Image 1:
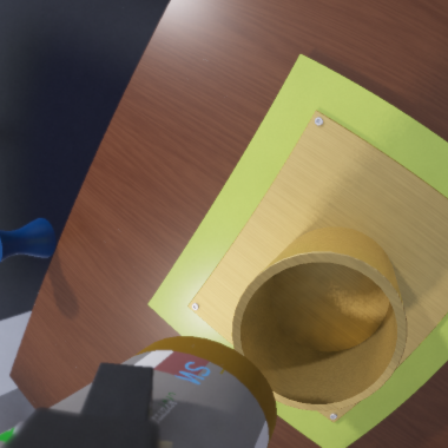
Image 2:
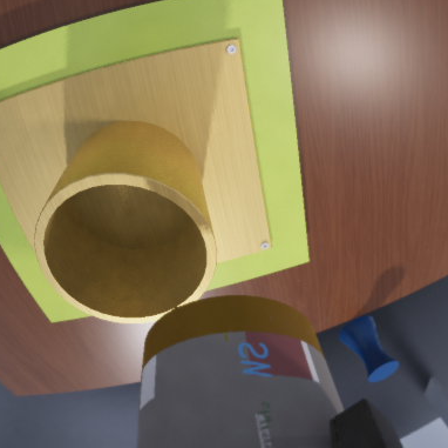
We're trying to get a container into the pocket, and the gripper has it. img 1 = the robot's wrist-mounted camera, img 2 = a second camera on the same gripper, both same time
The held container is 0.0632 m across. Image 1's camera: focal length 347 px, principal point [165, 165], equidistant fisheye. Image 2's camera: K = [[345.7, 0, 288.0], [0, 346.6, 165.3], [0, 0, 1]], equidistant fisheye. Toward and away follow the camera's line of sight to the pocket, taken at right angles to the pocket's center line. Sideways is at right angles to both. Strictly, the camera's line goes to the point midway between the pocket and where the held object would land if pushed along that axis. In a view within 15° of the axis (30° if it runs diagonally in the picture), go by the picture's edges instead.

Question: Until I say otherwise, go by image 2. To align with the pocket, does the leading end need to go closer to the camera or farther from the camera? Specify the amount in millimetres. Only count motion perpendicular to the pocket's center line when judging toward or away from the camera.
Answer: Closer, 11.9 mm

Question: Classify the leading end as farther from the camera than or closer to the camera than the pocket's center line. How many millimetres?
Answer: Farther, 11.9 mm

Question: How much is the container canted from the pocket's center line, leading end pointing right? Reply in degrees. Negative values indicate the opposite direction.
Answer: 6

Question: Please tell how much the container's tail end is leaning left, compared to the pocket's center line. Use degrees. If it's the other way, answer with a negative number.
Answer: 6

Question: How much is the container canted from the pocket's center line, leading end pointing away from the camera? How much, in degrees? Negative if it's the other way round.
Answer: 0

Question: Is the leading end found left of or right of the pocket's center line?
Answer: Right
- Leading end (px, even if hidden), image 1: [198, 404]
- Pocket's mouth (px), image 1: [316, 339]
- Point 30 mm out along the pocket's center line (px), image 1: [303, 374]
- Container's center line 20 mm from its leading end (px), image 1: [176, 431]
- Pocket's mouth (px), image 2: [124, 261]
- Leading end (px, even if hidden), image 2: [230, 350]
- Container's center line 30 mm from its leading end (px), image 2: [240, 421]
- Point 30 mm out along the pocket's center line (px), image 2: [119, 313]
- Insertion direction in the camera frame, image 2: [-0.31, -0.40, 0.86]
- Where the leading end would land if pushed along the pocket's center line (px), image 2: [213, 278]
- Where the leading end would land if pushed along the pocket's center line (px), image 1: [236, 359]
